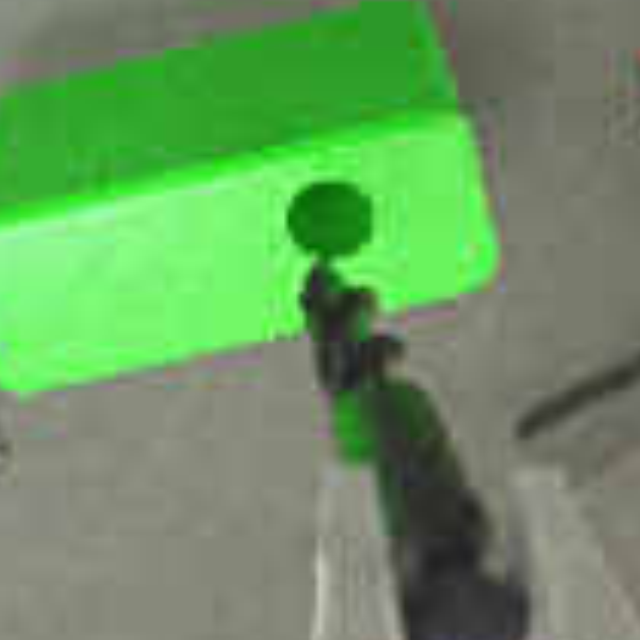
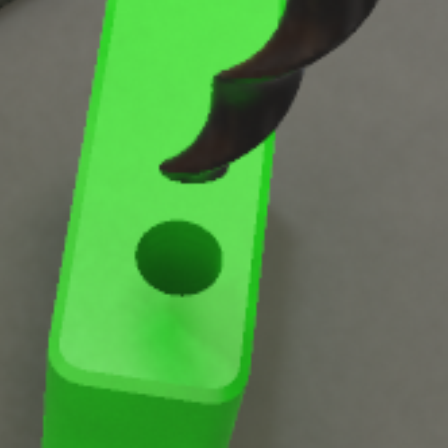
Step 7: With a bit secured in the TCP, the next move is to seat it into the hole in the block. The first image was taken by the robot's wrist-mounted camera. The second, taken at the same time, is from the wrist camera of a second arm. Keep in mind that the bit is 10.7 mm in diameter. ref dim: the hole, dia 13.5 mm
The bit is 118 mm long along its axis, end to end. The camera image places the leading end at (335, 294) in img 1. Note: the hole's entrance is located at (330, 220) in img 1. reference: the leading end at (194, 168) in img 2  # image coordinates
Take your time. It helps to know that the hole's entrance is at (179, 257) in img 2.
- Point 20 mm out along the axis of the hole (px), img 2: (192, 186)
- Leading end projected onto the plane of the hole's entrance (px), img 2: (178, 252)
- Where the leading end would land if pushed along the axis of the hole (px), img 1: (324, 223)
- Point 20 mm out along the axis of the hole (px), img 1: (339, 280)
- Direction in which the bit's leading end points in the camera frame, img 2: [-0.26, 0.36, 0.90]
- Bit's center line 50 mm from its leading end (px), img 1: (371, 387)
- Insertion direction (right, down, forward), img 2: [-0.03, 0.47, 0.88]

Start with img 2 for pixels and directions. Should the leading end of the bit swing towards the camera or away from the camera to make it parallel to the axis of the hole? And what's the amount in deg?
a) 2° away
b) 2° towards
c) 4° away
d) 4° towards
d

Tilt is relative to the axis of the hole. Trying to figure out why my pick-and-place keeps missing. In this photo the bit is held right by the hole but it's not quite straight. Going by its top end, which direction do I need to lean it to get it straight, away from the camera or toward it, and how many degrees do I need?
Away from the camera, 4°
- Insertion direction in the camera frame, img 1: [0.00, -0.39, 0.92]
